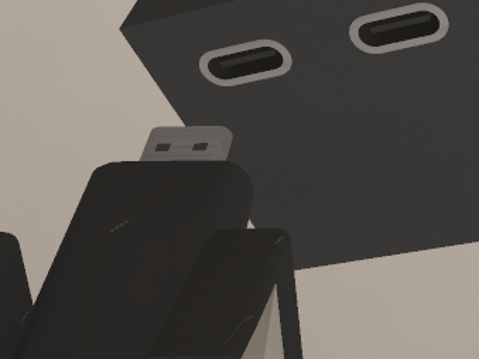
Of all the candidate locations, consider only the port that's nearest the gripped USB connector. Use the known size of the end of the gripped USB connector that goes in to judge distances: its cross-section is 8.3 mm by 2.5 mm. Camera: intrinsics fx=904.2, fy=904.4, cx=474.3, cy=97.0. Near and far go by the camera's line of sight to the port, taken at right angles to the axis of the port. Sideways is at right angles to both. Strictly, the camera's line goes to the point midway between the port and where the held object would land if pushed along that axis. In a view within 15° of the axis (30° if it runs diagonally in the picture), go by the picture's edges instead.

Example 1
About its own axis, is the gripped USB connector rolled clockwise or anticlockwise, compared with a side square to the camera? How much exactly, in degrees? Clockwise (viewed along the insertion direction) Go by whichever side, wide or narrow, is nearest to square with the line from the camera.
Anticlockwise, 25°
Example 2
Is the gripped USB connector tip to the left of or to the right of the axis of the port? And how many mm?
Left, 2.0 mm
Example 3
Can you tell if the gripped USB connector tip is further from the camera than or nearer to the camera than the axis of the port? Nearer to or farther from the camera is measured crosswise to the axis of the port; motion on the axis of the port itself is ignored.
Further
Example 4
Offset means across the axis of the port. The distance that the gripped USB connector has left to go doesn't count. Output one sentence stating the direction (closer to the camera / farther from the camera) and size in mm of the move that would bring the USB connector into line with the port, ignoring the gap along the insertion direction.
Move it 2.1 mm closer to the camera.
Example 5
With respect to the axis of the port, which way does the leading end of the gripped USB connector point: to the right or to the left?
Left
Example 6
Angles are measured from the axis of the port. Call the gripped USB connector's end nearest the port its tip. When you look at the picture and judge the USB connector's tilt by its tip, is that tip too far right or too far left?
The tip is too far left.
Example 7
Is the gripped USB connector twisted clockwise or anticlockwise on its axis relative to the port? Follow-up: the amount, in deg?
Clockwise, 17°
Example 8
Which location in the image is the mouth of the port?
(245, 63)
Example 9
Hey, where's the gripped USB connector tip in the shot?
(192, 133)
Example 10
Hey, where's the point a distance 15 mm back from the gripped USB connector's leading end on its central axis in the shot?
(153, 247)
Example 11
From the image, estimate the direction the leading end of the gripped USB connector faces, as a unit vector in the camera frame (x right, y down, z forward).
[-0.01, -0.64, 0.76]
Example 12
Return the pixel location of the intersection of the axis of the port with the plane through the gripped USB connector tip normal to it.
(216, 128)
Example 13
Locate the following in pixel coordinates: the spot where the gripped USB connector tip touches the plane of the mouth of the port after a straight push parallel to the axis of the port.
(222, 68)
